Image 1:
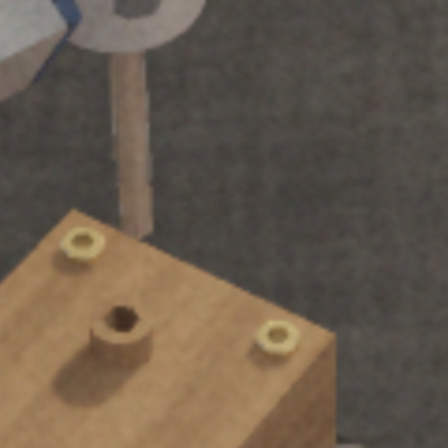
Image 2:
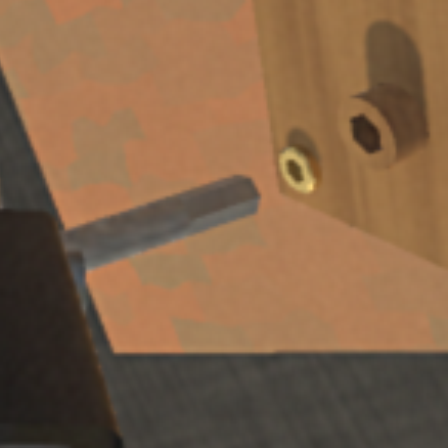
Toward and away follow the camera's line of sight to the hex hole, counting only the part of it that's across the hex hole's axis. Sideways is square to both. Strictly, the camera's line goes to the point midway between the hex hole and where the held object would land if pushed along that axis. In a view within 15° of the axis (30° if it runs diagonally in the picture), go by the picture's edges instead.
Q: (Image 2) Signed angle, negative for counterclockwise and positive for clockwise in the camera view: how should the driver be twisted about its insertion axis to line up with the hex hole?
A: -20°
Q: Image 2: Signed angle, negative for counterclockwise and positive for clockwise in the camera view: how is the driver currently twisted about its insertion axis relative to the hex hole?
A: 20°
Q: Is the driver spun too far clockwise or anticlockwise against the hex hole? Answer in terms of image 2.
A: clockwise
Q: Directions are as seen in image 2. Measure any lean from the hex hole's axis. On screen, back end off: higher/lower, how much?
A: Higher, 4°
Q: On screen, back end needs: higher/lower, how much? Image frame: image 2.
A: Lower, 4°
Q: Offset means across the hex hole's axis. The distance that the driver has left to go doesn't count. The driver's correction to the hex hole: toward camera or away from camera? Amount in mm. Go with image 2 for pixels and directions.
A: Toward camera, 2.4 mm.
